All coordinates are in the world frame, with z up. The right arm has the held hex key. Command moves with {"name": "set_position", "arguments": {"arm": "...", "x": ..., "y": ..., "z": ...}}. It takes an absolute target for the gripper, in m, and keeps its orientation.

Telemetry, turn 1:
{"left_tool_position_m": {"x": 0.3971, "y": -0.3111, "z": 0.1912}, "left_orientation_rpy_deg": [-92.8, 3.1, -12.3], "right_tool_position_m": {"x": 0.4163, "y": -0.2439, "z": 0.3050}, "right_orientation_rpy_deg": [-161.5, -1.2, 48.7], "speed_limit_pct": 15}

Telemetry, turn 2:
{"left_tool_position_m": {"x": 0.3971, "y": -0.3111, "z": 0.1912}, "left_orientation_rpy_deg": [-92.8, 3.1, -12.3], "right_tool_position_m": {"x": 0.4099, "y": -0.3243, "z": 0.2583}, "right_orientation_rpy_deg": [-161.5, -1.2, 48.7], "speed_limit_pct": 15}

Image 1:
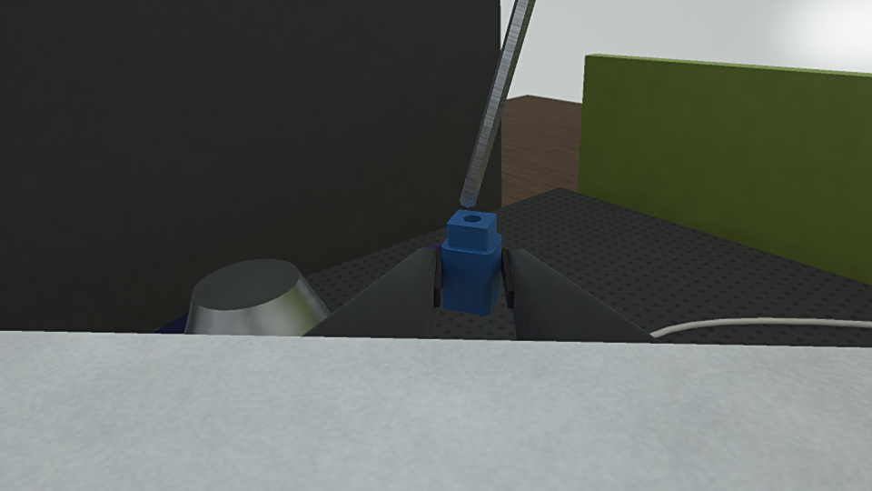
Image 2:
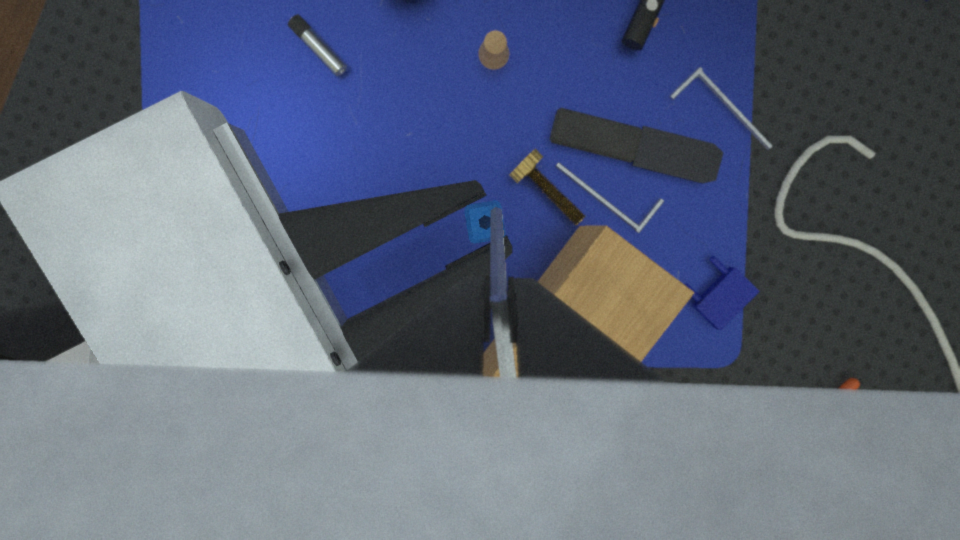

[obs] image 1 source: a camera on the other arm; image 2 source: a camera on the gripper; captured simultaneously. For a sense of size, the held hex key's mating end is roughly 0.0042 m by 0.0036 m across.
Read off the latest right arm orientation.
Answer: [-161.5, -1.2, 48.7]
